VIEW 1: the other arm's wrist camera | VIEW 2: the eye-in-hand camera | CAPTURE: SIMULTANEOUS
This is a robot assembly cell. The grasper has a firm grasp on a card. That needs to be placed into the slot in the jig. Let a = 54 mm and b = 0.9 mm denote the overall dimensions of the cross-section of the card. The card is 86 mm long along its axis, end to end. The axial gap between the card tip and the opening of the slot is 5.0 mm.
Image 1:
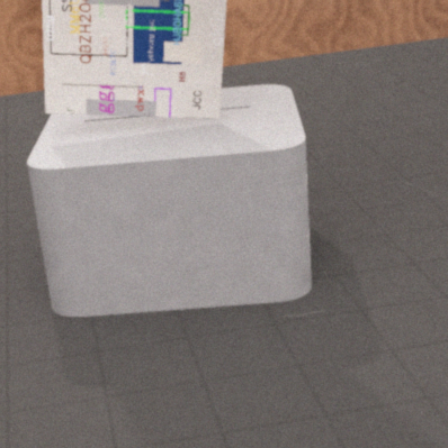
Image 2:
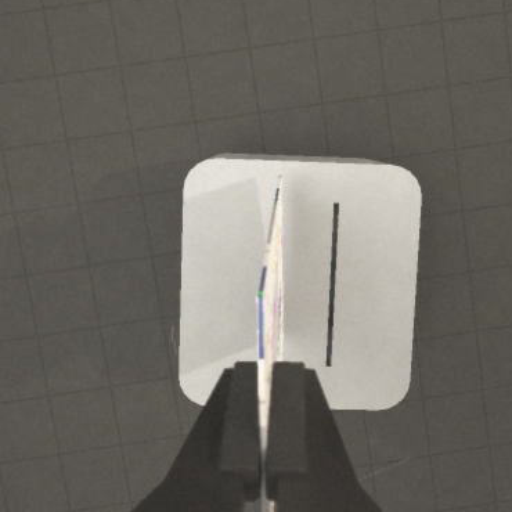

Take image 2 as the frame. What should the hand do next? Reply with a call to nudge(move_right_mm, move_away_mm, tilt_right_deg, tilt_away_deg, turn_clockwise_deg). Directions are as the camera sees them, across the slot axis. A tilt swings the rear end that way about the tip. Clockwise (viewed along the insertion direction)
nudge(12.8, 15.2, 6, -6, 3)
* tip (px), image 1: (132,115)
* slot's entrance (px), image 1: (166,113)
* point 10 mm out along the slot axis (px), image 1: (163,83)
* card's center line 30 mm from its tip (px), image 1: (134,18)
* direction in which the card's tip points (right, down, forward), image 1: [-0.04, 0.86, 0.51]
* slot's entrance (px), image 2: (332,285)
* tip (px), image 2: (281,258)
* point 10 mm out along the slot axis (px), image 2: (336,294)
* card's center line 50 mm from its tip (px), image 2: (273,339)
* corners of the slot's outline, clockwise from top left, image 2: (333,204), (339,204), (331,364), (326,364)
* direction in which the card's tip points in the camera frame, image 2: [0.04, -0.22, 0.97]
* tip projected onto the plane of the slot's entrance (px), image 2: (280,255)
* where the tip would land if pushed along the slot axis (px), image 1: (134,131)

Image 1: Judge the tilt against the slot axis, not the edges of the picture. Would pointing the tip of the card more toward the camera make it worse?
No

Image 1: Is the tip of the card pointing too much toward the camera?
No
